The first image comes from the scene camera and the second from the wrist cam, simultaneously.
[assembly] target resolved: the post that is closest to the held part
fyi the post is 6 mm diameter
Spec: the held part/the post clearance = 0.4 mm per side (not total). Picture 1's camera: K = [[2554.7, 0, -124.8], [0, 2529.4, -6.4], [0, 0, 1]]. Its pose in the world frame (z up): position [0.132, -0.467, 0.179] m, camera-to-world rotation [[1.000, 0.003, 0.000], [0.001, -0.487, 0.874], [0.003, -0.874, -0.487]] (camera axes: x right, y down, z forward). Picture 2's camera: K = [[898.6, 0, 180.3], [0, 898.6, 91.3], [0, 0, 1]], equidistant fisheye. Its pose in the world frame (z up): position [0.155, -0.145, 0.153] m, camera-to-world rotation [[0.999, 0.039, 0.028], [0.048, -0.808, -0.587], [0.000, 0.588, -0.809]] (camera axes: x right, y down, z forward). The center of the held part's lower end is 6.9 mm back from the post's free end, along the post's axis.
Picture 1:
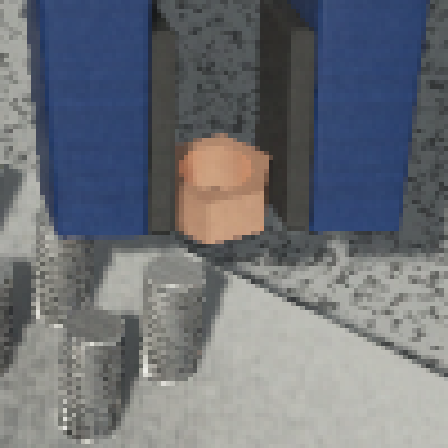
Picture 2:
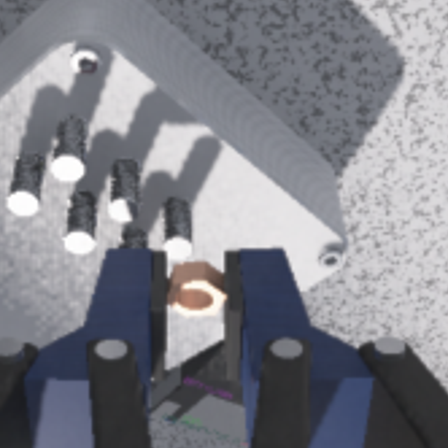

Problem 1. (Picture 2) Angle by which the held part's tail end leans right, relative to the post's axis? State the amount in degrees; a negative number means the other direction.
-4

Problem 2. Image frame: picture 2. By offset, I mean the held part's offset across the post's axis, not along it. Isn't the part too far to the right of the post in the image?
Yes
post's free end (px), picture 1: (174, 270)
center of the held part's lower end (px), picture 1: (215, 210)
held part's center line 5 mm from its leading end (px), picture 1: (215, 169)
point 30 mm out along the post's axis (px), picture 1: (194, 0)
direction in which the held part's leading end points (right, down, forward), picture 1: [0.06, 0.84, 0.54]
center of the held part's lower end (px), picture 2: (196, 277)
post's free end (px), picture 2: (177, 249)
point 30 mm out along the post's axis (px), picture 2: (177, 380)
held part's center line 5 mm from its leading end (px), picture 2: (194, 298)
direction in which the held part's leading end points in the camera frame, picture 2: [0.07, -0.64, 0.77]
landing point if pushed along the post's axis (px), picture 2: (195, 249)
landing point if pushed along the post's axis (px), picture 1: (210, 270)
